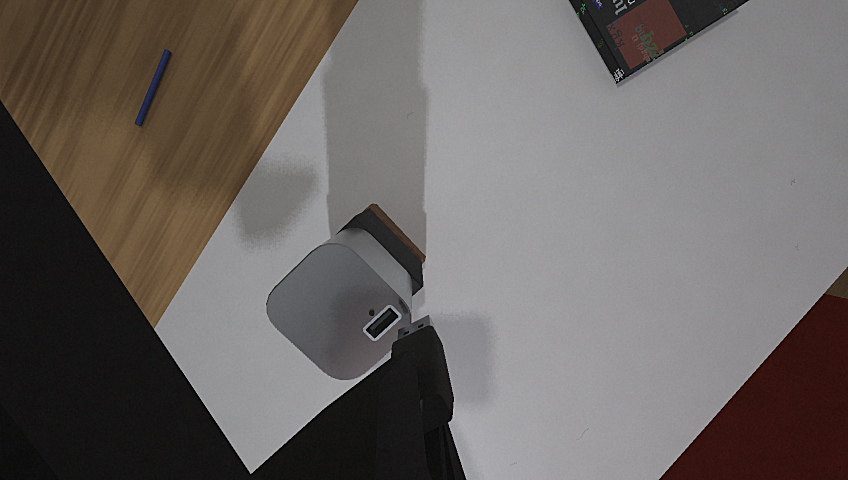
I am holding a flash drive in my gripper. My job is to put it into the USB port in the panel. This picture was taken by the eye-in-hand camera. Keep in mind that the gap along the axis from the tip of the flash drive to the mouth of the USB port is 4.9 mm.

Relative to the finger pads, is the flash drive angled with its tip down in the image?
no
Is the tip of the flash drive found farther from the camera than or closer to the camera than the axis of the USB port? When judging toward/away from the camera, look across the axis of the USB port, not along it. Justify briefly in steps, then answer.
Tip at (416, 327), USB port at (382, 323)
Gap along the axis ≈ 4.9 mm
Pushed straight in, it lands at (416, 321)
Its miss has a component of 5.1 px closer to the camera
Scale that way ≈ 2.66 px/mm
Offset = 5.1 / 2.66 = 1.9 mm
=> closer
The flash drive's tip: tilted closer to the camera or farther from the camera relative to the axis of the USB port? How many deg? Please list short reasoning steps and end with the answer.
If it were straight, the flash drive would be seen about 24° from end-on
It's seen about 25° from end-on
Its rear end leans 25 - 24 = 1° farther from the camera, so its tip points closer to the camera
=> 1 degree closer
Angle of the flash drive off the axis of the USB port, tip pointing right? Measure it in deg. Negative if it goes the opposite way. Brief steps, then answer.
Tip at (416, 327)
30 mm back along its center line: (419, 379)
If it were straight, that would be at (416, 377)
The difference has a component of 3.3 px right
At about 3.93 px/mm, that's 3.3 / 3.93 = 0.8 mm
Its rear end leans asin(0.8 / 30) = 2° that way, so its tip points left
=> -2
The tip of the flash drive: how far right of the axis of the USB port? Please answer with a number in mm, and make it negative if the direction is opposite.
12.0
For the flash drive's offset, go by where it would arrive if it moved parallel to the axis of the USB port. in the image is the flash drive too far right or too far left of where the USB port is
too far right
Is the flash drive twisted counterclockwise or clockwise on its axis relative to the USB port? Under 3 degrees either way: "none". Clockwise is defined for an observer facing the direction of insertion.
clockwise
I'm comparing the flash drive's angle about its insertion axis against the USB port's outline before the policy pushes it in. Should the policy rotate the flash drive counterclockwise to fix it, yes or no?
Yes.
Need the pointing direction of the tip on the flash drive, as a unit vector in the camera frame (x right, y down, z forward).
[-0.04, -0.18, 0.98]
